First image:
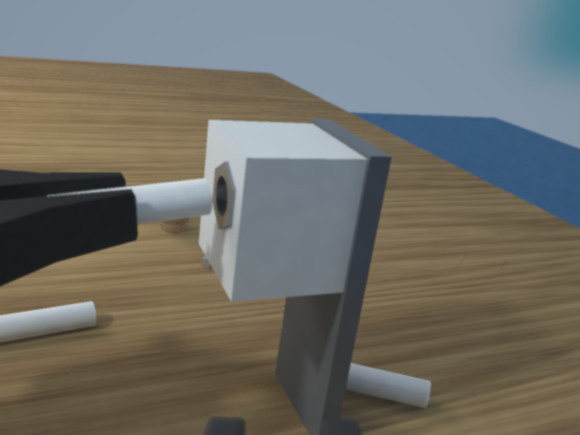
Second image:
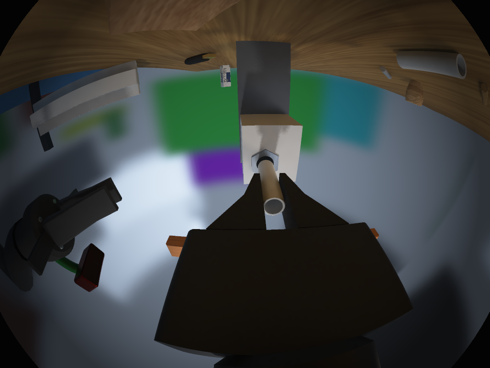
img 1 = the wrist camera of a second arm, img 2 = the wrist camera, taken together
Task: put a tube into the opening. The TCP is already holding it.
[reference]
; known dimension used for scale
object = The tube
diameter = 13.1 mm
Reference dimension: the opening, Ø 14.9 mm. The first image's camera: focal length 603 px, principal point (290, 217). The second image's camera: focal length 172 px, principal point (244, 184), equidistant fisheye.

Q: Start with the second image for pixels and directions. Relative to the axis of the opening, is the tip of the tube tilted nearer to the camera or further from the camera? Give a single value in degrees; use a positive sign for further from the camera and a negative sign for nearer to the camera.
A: 6
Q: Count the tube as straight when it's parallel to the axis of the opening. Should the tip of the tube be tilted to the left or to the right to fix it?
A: The tip should be tilted to the left.
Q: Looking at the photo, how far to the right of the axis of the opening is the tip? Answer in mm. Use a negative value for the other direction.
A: 0
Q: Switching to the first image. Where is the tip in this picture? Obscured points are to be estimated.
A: (206, 196)
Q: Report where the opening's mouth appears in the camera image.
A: (221, 196)
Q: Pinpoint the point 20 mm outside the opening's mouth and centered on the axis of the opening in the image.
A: (166, 196)
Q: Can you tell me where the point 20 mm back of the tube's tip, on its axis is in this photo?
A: (150, 203)
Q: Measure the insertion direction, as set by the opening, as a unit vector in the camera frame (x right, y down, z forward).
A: [0.92, -0.03, 0.39]
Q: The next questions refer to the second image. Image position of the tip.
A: (265, 167)
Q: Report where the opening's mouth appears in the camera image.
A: (265, 164)
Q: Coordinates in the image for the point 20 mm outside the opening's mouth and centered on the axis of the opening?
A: (269, 176)
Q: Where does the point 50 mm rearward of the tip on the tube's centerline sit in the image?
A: (273, 203)
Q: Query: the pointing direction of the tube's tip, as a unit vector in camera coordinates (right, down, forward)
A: [0.02, -0.49, 0.87]
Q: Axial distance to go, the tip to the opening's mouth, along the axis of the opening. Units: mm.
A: 6 mm
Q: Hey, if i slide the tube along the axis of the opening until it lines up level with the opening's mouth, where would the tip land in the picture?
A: (264, 164)
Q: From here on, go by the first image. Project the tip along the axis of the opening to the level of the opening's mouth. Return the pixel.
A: (221, 196)
